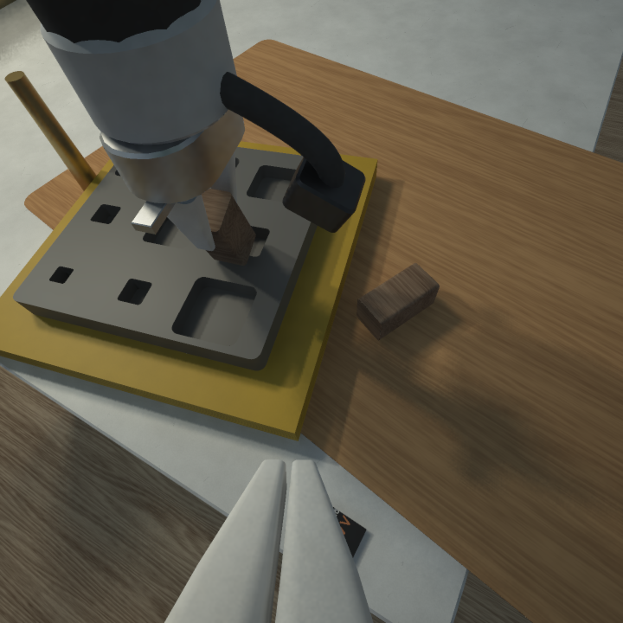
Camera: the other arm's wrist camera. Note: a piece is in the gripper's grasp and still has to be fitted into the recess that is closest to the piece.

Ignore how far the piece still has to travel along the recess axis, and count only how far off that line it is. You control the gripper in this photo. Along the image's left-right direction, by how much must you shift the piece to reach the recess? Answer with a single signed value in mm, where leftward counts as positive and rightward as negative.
-11.4 mm
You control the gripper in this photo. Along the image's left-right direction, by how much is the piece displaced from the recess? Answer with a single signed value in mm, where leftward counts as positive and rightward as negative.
+11.4 mm
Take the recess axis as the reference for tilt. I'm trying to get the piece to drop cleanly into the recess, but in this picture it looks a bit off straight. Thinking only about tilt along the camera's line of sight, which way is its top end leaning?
Toward the camera
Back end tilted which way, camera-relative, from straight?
Toward the camera.
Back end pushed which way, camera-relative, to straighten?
Away from the camera.
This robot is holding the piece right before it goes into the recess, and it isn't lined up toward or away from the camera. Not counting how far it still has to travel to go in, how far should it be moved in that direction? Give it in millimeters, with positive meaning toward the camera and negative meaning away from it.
-7.8 mm
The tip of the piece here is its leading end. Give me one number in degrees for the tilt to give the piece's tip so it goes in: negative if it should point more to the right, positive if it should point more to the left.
+9°
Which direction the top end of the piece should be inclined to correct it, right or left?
It should be inclined to the right.
